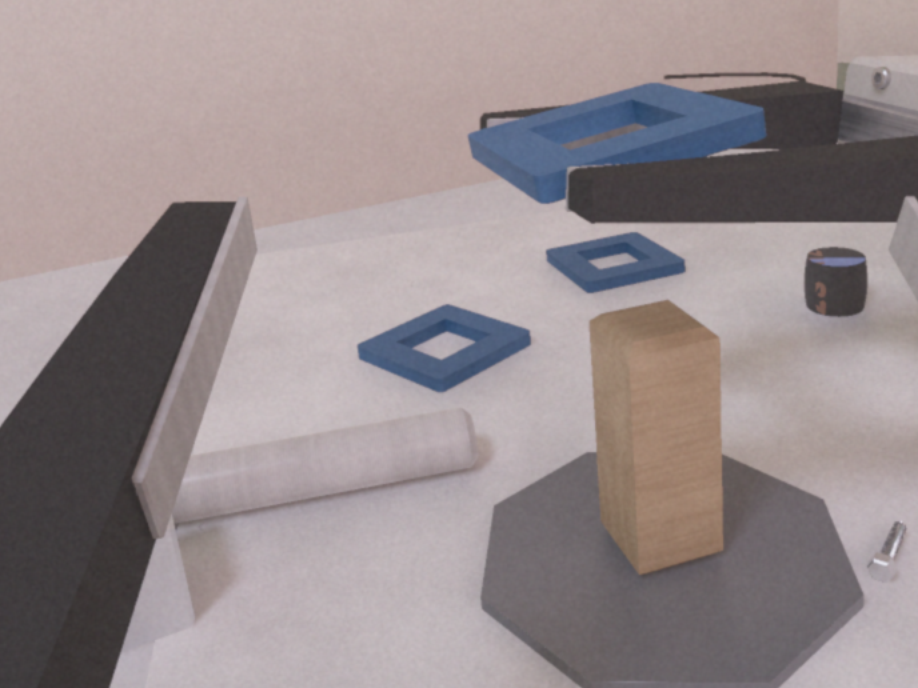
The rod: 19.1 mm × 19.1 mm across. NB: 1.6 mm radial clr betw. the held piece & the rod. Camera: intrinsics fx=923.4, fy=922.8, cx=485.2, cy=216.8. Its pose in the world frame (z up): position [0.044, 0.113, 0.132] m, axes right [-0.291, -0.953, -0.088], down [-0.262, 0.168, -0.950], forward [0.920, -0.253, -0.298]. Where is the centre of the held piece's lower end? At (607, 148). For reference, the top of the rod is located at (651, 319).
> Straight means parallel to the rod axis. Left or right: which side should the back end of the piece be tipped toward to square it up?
Right
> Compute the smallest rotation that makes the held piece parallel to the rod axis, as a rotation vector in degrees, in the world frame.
[7, -1, 0]
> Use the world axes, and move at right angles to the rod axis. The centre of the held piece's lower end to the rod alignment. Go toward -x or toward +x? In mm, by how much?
+x, 0.2 mm
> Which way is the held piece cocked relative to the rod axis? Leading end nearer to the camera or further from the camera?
further
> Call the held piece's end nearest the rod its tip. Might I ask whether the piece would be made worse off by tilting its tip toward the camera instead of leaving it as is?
No
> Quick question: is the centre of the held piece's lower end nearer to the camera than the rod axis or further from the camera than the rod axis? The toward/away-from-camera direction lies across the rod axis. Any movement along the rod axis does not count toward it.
nearer
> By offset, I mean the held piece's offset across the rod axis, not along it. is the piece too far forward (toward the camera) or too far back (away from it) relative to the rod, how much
too far forward, 3.4 mm
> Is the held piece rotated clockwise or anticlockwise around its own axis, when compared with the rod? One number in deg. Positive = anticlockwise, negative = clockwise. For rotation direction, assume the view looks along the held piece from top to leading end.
0.0
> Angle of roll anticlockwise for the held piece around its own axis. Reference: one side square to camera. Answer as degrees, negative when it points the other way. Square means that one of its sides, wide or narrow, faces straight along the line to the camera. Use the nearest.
21.7
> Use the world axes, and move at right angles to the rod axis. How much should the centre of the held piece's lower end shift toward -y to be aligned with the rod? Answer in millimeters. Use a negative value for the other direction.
7.7
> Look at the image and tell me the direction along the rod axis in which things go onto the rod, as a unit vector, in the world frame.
[0.00, 0.00, -1.00]
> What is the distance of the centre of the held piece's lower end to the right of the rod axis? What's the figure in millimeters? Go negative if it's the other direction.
-6.9
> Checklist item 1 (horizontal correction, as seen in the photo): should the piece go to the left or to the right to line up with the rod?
Right
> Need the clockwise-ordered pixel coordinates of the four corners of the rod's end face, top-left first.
(601, 313), (668, 299), (705, 326), (633, 342)
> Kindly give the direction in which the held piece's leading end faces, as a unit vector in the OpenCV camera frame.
[0.21, 0.93, 0.31]
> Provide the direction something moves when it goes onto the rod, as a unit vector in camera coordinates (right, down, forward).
[0.09, 0.95, 0.30]
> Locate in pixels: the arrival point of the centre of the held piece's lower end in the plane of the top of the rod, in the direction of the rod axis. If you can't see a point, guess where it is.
(616, 327)
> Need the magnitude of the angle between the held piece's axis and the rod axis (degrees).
7.0 deg
